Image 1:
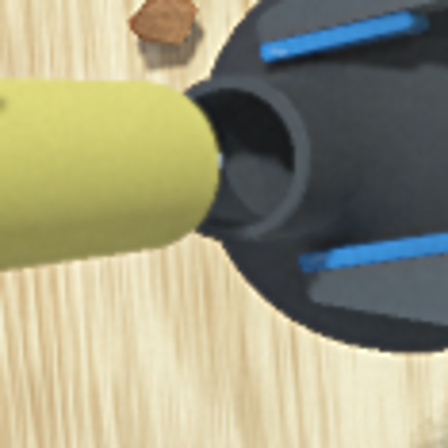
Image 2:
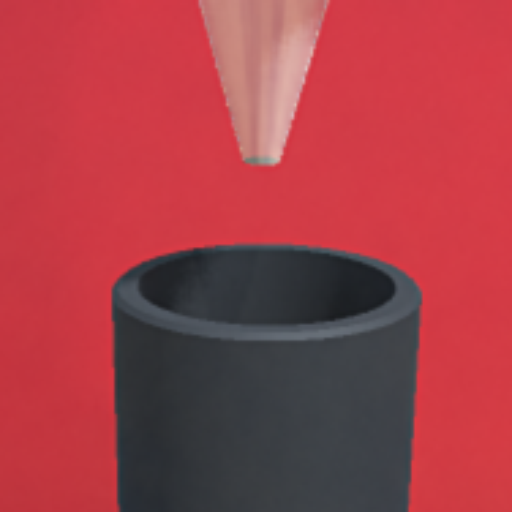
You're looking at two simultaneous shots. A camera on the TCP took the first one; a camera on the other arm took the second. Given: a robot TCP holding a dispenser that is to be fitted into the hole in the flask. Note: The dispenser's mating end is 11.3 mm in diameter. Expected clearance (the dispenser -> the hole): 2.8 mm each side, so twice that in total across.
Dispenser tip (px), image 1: (213, 161)
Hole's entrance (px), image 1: (228, 158)
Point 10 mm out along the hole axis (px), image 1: (188, 160)
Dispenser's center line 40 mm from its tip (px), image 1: (19, 173)
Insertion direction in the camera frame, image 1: [0.64, 0.00, 0.77]
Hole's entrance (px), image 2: (266, 284)
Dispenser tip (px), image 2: (261, 160)
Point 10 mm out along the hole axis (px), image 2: (269, 128)
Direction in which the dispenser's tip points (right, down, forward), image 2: [0.00, 0.88, 0.48]
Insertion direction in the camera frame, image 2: [0.00, 0.88, 0.48]
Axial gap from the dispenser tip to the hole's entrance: 9 mm
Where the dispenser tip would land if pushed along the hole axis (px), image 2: (259, 295)
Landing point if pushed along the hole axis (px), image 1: (246, 159)
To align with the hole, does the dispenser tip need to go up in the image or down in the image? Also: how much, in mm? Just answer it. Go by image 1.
0 mm
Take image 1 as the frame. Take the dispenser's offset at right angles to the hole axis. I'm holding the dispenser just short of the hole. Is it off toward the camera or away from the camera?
It's off toward the camera.
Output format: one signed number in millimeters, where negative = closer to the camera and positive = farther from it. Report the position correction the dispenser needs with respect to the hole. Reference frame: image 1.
2
